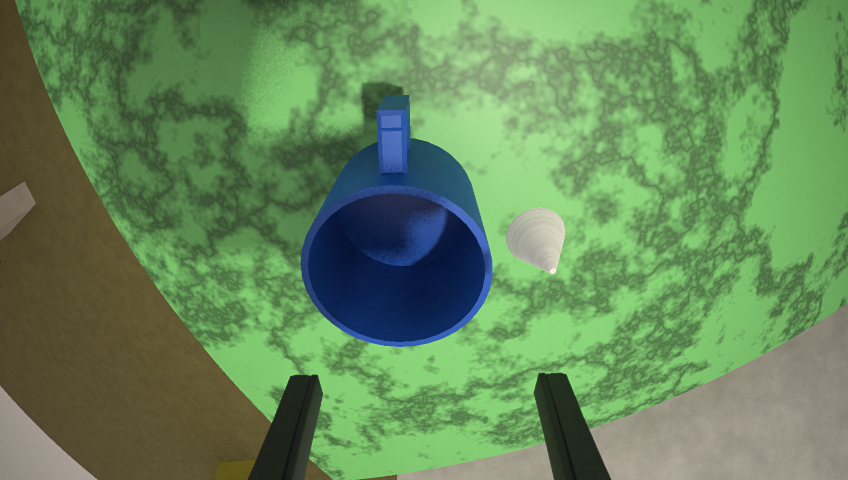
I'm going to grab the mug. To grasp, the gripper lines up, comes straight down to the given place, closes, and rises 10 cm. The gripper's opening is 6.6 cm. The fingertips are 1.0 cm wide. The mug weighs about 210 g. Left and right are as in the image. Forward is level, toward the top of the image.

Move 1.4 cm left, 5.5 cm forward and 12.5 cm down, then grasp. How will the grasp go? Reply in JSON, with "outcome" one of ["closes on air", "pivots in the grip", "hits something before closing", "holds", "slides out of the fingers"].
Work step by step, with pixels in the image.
Open fingertips: (336, 115) and (464, 112)
Their height above the table: 1.9 cm
Way in: clear.
The fingers overlap it by 4.4 cm from their tips.
Width at the pads: 1.1 cm
Once gripped, the pads press on it head-on.
Weight: about 210 g
Center of mass: (400, 221), 5.7 cm horizontally from the middle of where it's gripped
The pads can hold that.
Answer: {"outcome": "holds"}

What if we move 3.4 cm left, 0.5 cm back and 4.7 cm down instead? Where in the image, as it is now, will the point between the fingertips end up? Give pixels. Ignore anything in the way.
(344, 303)

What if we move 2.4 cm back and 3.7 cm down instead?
(427, 355)

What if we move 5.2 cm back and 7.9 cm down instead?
(426, 336)

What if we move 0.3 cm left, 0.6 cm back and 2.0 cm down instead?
(420, 352)

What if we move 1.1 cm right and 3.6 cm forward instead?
(475, 291)

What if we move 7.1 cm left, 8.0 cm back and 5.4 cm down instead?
(296, 399)

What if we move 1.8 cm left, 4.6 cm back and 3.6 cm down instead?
(387, 390)
